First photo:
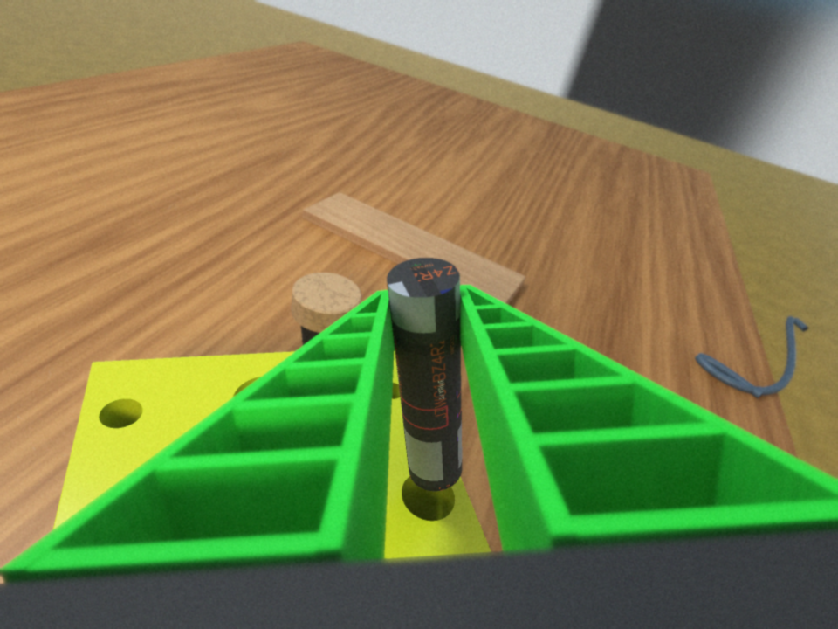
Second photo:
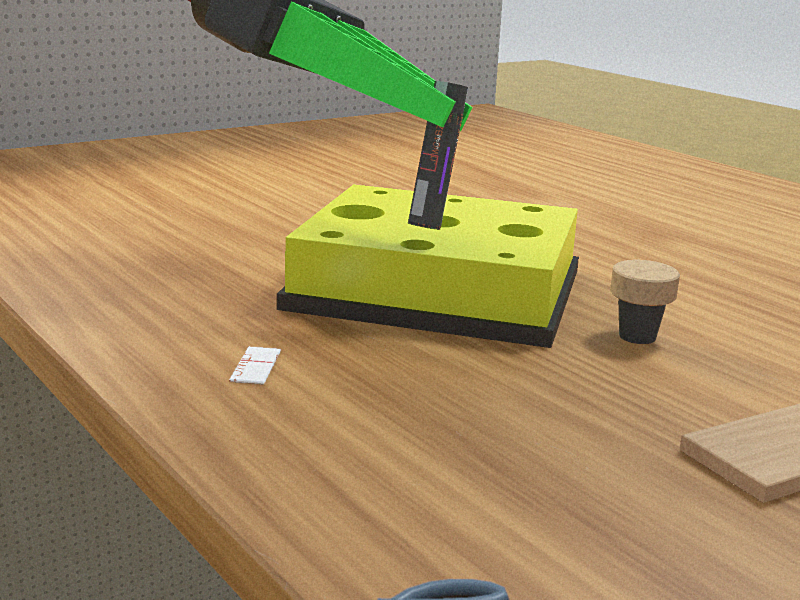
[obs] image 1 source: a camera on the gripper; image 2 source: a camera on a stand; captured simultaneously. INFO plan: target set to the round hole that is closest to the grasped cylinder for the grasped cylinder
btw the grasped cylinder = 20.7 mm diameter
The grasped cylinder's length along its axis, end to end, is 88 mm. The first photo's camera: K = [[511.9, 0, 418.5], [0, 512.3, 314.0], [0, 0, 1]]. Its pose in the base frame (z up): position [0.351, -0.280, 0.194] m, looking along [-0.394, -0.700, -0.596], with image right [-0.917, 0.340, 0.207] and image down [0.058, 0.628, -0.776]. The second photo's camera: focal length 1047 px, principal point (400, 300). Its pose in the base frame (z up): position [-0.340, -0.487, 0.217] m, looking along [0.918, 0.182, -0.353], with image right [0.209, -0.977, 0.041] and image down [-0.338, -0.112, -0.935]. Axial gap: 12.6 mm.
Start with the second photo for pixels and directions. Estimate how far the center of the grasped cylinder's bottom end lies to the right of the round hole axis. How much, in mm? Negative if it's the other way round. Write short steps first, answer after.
Bottom at (423, 226), round hole at (417, 244)
Gap along the axis ≈ 12.6 mm
Pushed straight in, it lands at (422, 246)
Its miss has a component of 5.4 px to the right
Scale that way ≈ 1.61 px/mm
Offset = 5.4 / 1.61 = 3.4 mm
Answer: +3.4
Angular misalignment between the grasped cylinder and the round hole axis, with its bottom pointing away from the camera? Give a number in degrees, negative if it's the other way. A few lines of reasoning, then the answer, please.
If it were straight, the grasped cylinder would be seen about 73° from end-on
It's seen about 86° from end-on
Its back end leans 86 - 73 = 13° further from the camera, so its bottom points nearer to the camera
Answer: -13
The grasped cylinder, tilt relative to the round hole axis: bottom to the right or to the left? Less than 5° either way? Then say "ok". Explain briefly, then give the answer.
Bottom at (423, 226)
50 mm back along its center line: (439, 146)
If it were straight, that would be at (428, 146)
The difference has a component of 11.6 px to the right
At about 1.65 px/mm, that's 11.6 / 1.65 = 7.0 mm
Its back end leans asin(7.0 / 50) = 8° that way, so its bottom points to the left
Answer: Left
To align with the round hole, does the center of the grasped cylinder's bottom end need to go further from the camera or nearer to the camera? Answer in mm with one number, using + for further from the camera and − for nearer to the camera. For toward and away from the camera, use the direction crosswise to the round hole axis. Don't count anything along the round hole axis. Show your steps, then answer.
The second photo: bottom at (423, 226), round hole at (417, 244)
The first photo: bottom at (435, 467), round hole at (428, 495)
Let g be the gap along the axis, d the offset away from the second photo's camera, and s the offset to the right in the second photo
s ≈ 3.4 mm
In the second photo it looks 11.4 mm out along the axis: 0.95 g + 0.3 d = 11.4
In the first photo it looks 10.3 mm out along the axis: 0.58 g - 0.62 d + 0.53 s = 10.3
Solving: g = 12.6 mm, d = -1.9 mm
Answer: +1.9
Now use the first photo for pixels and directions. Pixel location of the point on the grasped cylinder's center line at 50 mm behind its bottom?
(429, 373)
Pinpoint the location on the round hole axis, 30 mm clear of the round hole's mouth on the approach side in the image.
(446, 448)
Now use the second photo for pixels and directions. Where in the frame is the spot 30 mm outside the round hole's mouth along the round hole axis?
(419, 198)
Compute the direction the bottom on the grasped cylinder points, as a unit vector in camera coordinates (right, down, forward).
[-0.19, 0.97, 0.13]
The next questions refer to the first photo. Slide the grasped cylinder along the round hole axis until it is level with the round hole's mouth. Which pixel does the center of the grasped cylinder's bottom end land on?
(428, 486)
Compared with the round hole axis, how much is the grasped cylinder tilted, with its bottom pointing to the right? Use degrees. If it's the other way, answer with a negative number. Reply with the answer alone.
+15
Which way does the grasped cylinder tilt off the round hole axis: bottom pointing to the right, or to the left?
Right
